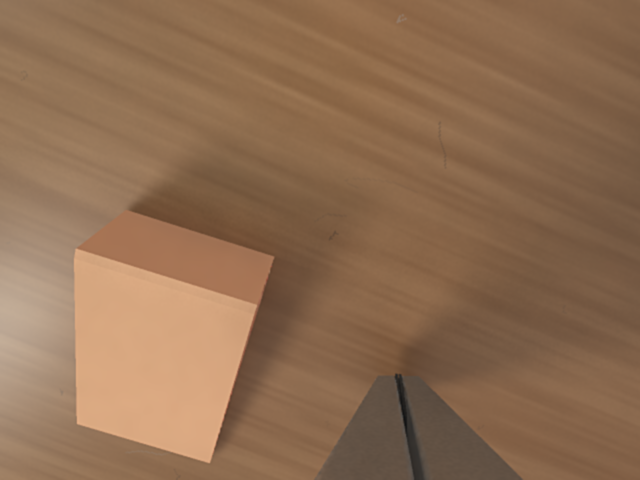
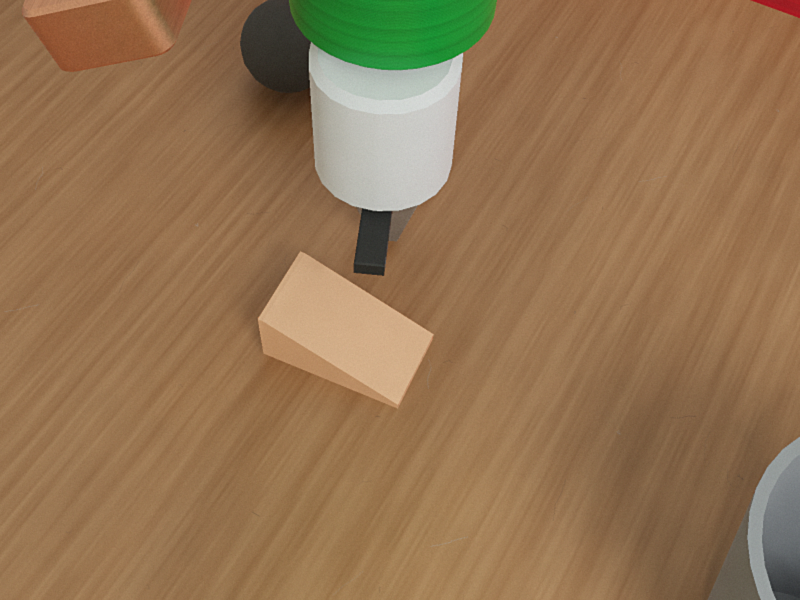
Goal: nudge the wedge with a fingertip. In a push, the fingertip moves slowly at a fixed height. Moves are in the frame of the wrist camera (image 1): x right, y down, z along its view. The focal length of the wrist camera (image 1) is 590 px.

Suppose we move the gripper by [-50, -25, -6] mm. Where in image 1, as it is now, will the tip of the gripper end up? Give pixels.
[171, 284]

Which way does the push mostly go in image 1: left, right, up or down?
left

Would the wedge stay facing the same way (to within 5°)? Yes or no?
No
